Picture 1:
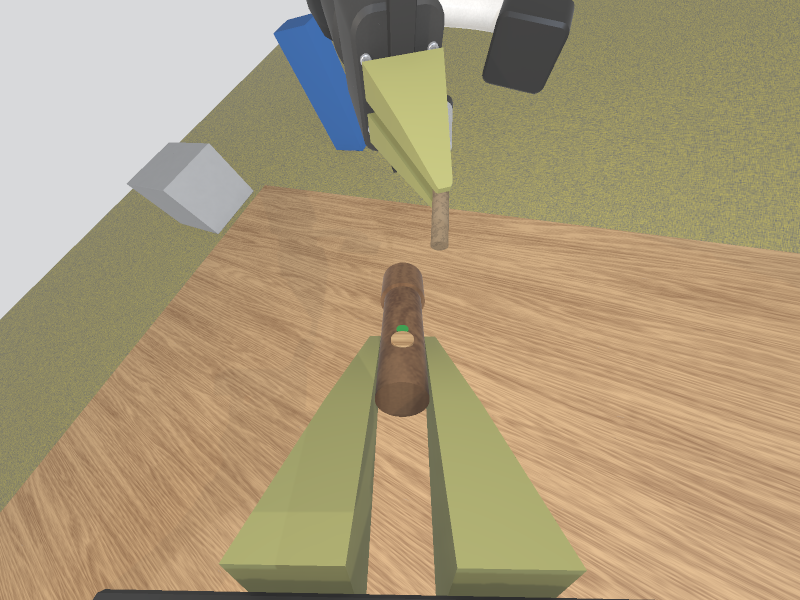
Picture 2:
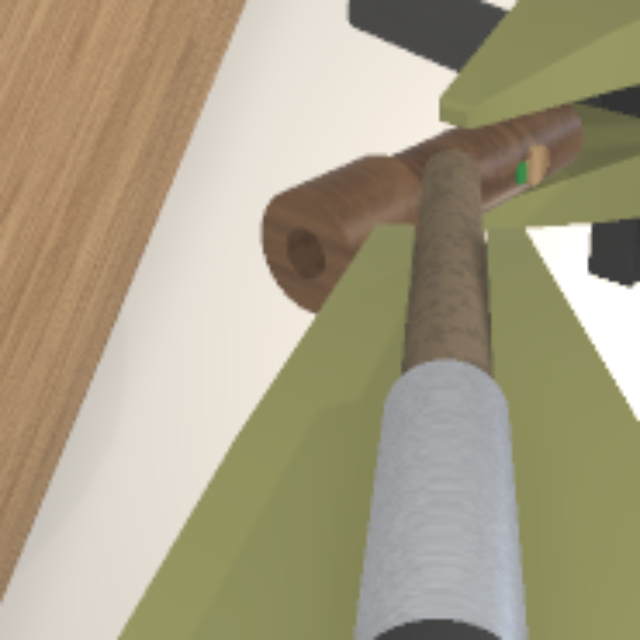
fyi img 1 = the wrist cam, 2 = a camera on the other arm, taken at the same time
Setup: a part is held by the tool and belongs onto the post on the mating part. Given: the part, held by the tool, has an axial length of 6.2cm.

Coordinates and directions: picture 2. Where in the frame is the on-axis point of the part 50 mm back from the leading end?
[510, 148]
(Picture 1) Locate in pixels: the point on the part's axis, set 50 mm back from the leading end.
[402, 365]
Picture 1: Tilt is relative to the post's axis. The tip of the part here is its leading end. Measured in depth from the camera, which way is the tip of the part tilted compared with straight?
Away from the camera
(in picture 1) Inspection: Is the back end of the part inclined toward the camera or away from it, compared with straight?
The back end is inclined 35° toward the camera.
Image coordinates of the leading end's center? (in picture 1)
[402, 279]
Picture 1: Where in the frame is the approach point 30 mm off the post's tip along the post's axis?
[437, 320]
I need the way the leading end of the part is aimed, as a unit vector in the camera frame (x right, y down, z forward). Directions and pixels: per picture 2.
[-0.61, 0.23, -0.76]
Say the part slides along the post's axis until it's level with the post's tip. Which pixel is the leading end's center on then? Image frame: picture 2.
[297, 276]
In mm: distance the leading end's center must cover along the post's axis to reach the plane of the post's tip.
6.9 mm
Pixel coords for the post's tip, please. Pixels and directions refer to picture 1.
[439, 246]
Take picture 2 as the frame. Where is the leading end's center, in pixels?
[305, 253]
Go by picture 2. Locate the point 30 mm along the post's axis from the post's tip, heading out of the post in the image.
[453, 110]
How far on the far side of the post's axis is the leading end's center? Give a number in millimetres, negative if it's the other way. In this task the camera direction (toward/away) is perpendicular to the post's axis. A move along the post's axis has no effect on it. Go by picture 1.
18.5
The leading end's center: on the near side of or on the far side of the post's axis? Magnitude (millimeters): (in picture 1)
far side, 18.5 mm
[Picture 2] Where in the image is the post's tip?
[451, 176]
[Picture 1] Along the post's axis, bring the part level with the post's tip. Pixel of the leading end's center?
[403, 265]
